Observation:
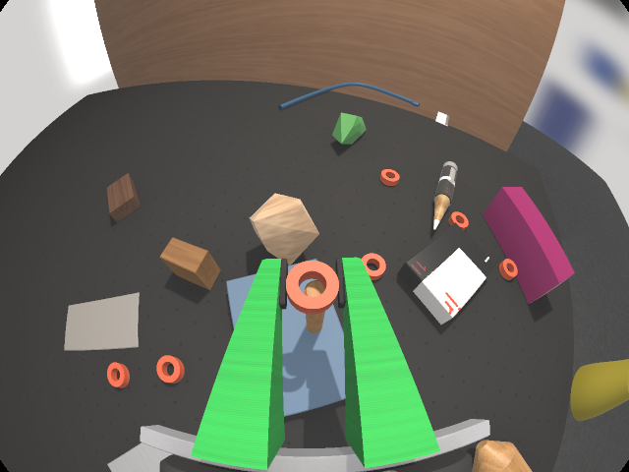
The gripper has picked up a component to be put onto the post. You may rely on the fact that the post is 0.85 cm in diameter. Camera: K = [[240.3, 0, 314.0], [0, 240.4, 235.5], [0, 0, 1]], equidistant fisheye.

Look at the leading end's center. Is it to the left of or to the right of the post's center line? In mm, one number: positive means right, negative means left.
-1.6

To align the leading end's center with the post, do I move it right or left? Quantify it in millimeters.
Right, 1.6 mm

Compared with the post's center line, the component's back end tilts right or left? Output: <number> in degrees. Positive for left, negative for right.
-2

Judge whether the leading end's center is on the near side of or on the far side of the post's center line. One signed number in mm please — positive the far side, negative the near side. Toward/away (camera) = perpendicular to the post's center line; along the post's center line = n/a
-0.4

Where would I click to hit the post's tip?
[316, 290]

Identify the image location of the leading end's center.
[311, 290]

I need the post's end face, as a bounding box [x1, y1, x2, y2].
[306, 281, 326, 299]

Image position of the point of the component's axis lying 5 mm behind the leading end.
[312, 285]

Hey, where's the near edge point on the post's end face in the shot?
[316, 299]

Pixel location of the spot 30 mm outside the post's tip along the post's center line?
[319, 241]

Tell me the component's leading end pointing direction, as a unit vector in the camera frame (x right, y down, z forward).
[-0.05, 0.58, 0.81]

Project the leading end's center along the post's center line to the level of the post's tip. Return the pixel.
[311, 291]

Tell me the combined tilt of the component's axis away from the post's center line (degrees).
2 degrees
